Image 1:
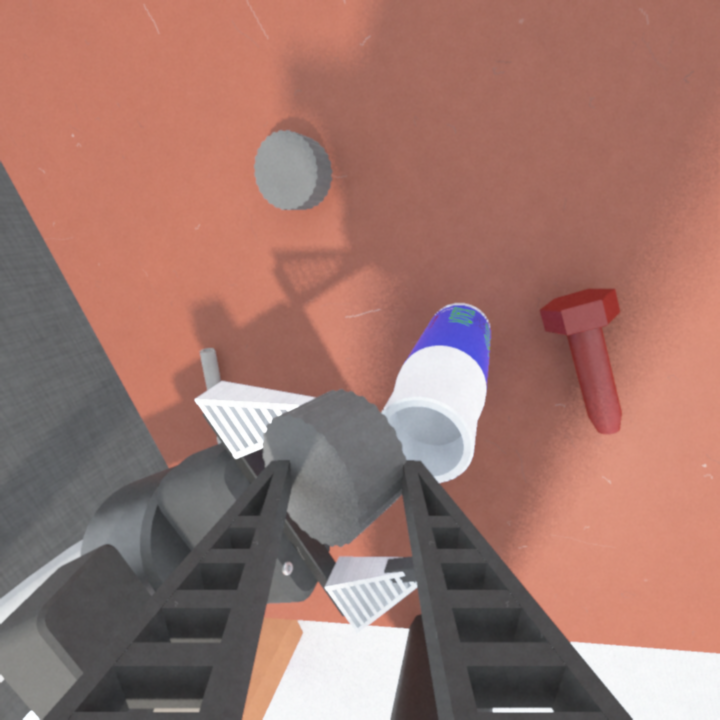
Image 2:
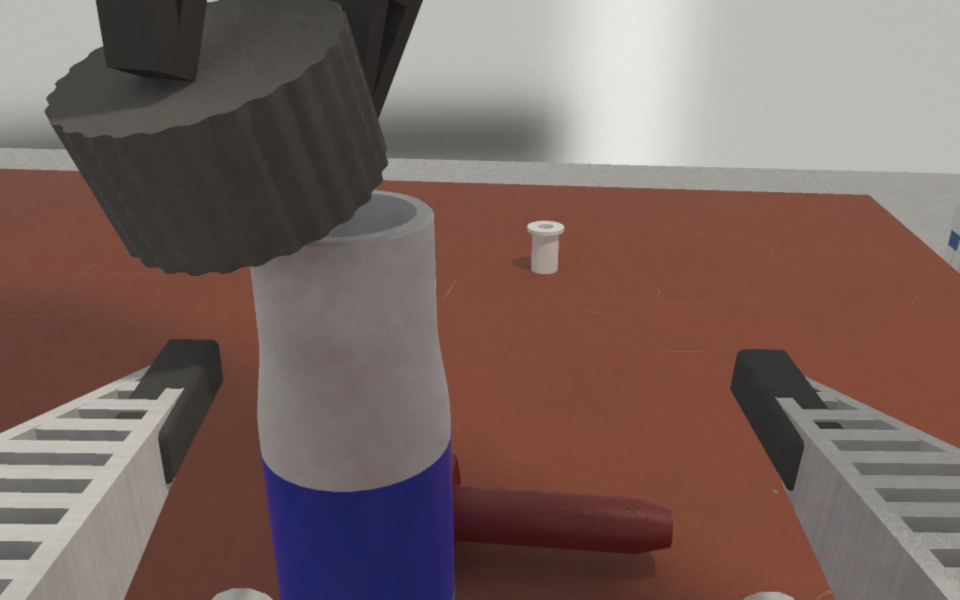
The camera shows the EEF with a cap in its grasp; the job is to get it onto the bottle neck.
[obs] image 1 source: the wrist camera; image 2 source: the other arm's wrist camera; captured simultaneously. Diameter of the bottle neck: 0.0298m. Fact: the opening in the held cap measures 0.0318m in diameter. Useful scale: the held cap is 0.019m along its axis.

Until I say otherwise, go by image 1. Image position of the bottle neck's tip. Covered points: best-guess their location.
(421, 442)

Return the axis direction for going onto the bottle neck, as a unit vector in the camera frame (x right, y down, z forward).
[0.34, -0.35, 0.87]

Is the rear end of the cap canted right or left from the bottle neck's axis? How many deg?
Left, 20 degrees

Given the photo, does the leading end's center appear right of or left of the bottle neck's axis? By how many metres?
Left, 0.0171 m

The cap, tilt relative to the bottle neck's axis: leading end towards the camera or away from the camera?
Towards

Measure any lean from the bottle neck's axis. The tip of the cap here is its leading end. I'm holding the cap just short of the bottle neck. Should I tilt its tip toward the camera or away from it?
Away from the camera.

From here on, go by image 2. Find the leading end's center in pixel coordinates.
(256, 186)

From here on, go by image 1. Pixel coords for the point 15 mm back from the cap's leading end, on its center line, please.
(318, 473)

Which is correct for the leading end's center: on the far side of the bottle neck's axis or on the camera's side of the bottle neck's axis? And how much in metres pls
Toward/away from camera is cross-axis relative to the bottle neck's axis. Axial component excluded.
Far side, 0.0066 m

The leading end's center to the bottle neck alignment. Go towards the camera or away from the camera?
Towards

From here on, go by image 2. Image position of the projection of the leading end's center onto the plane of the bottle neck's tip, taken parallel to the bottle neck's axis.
(263, 246)

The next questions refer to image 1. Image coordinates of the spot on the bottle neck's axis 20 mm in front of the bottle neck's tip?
(407, 484)

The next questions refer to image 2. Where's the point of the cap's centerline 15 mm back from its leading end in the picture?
(212, 87)

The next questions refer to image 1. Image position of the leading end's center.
(354, 448)

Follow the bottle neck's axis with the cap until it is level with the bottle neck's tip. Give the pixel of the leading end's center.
(364, 433)

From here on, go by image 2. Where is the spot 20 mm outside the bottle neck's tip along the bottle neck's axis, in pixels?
(331, 85)

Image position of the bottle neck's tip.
(340, 213)

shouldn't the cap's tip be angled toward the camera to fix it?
yes

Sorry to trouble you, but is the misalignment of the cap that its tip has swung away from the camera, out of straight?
Yes
